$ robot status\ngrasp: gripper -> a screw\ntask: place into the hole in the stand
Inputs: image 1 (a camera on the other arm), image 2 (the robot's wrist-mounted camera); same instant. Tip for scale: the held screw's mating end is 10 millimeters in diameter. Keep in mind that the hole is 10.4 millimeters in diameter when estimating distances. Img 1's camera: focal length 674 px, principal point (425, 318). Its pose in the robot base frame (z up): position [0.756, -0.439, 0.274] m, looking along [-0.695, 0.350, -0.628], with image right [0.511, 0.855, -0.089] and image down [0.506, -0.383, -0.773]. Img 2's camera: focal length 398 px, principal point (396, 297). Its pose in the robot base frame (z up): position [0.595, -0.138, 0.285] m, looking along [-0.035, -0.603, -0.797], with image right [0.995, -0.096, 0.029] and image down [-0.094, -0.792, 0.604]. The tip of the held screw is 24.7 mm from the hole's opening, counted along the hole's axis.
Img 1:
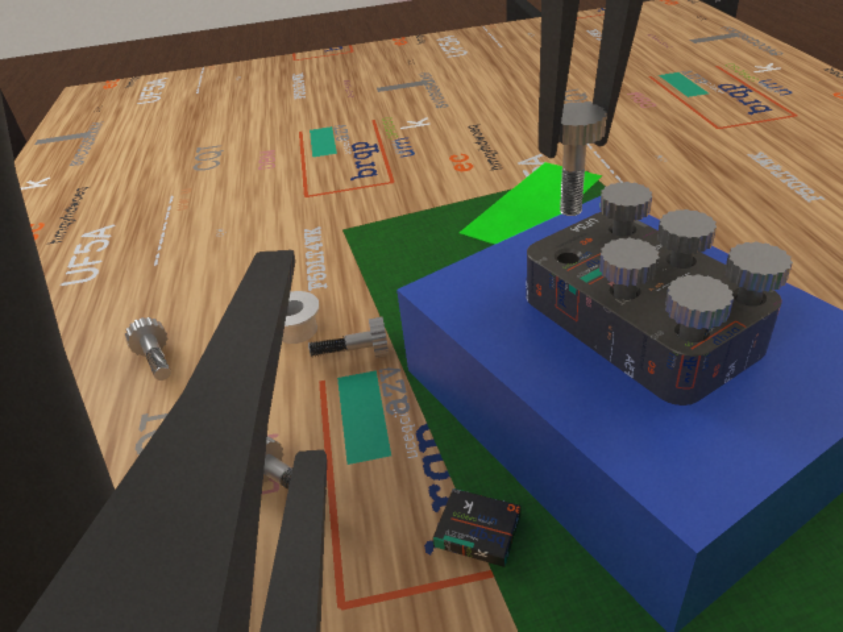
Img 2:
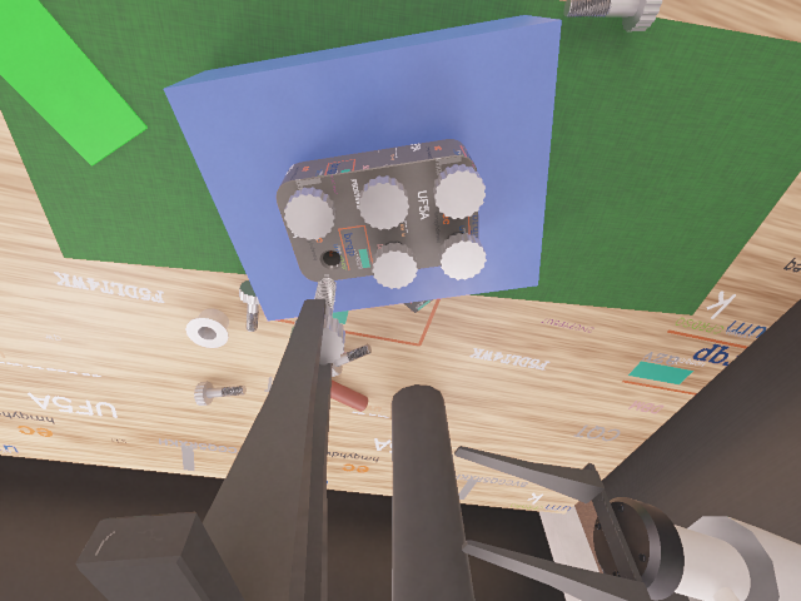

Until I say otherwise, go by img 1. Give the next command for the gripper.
It's lined up and straight, so push it straight in.
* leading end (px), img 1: (570, 211)
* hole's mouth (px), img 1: (568, 255)
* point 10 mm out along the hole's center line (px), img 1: (569, 238)
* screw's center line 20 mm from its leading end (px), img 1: (573, 171)
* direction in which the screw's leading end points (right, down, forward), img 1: [0.08, 0.77, 0.64]
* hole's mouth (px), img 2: (331, 259)
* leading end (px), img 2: (327, 284)
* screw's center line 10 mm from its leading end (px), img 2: (325, 296)
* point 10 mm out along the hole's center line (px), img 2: (329, 269)
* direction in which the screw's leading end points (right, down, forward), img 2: [-0.04, -0.60, 0.80]
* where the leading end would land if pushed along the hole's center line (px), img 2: (331, 259)
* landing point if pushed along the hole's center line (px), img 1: (568, 255)
